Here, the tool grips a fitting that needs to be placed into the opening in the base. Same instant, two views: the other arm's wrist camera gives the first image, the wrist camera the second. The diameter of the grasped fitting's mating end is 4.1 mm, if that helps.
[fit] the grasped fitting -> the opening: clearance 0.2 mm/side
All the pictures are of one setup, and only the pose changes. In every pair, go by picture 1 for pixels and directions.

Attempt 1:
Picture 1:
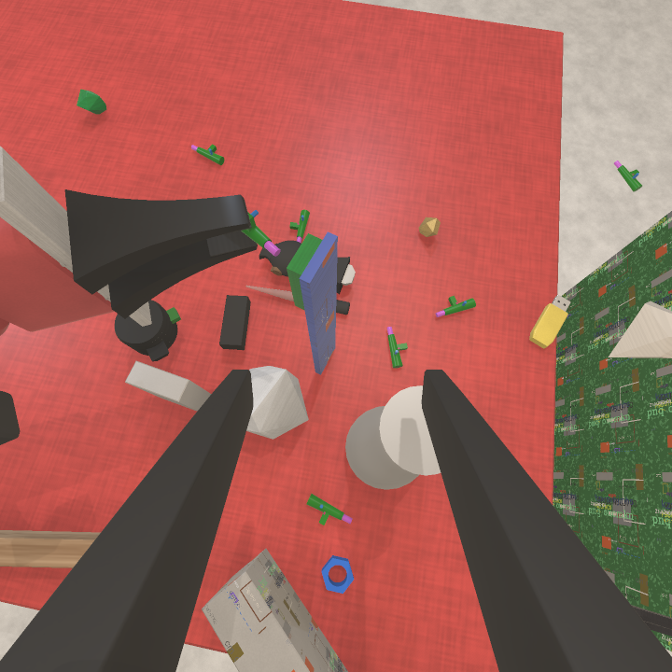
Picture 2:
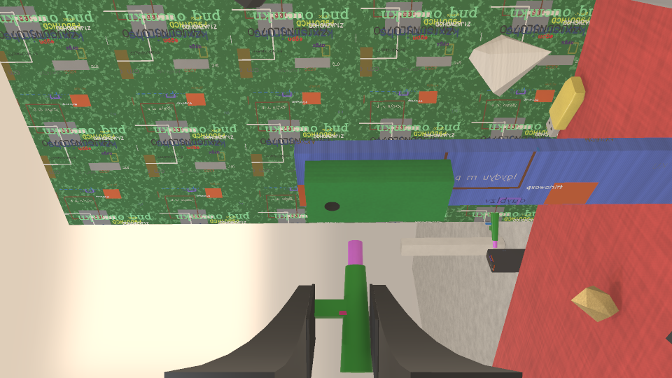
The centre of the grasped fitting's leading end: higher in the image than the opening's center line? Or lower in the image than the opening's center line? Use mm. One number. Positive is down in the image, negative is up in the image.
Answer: 3.1

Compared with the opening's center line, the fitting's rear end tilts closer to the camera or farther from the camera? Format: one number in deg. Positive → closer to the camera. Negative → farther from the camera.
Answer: -6

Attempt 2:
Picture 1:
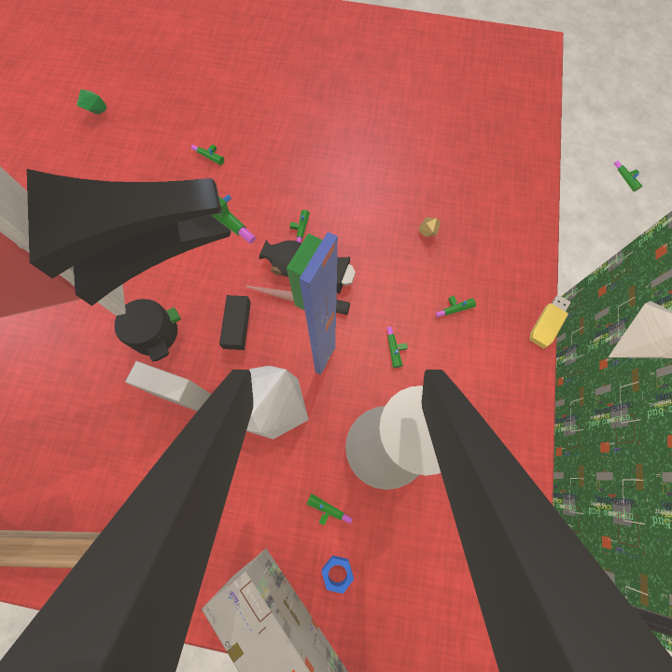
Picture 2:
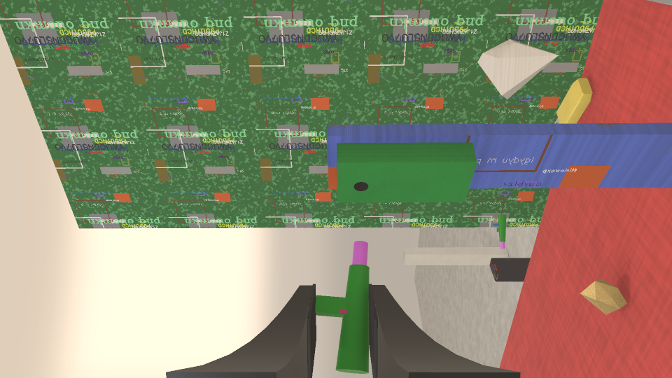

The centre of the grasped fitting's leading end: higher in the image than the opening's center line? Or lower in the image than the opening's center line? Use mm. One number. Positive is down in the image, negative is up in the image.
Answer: 2.6

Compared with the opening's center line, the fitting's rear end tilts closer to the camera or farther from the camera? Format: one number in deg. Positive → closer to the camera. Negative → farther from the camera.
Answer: -1
